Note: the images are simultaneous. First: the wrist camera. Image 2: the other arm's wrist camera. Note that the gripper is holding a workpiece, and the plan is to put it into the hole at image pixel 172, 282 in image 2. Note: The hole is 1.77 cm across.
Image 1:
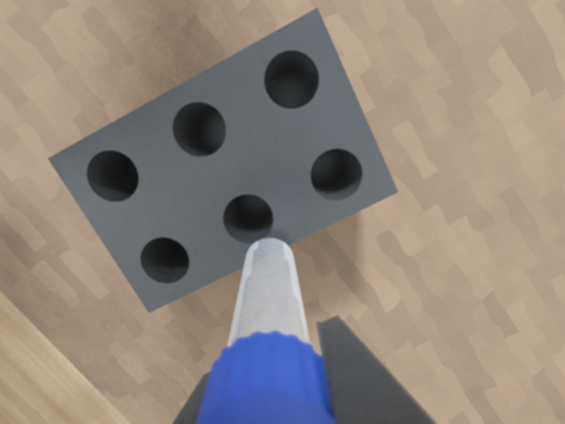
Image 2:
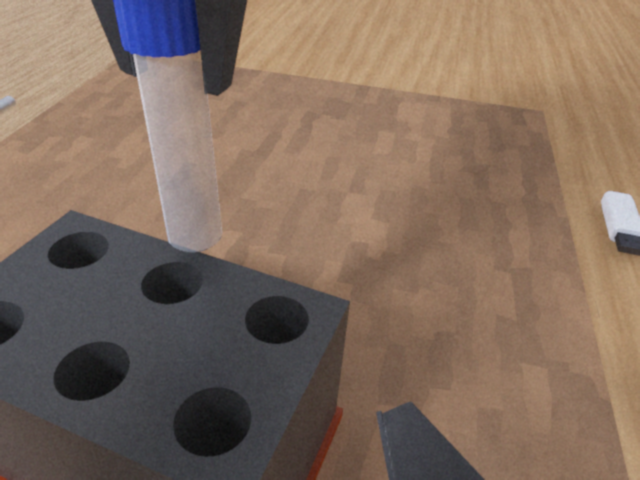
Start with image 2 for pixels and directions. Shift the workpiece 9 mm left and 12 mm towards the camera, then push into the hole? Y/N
Yes. It's already straight, so go ahead.
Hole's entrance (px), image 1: (248,219)
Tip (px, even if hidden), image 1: (269,260)
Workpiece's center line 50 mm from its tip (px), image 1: (269,352)
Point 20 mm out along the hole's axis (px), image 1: (241,235)
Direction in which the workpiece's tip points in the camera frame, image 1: [-0.04, -0.22, 0.98]
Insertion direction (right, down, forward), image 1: [0.00, -0.22, 0.98]
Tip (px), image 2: (195,237)
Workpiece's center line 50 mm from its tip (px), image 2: (172,78)
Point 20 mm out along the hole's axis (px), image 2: (162,228)
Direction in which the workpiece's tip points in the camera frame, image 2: [-0.03, 0.79, 0.62]
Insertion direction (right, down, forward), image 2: [-0.05, 0.77, 0.64]
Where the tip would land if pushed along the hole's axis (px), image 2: (197,251)
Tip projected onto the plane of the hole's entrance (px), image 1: (270,254)
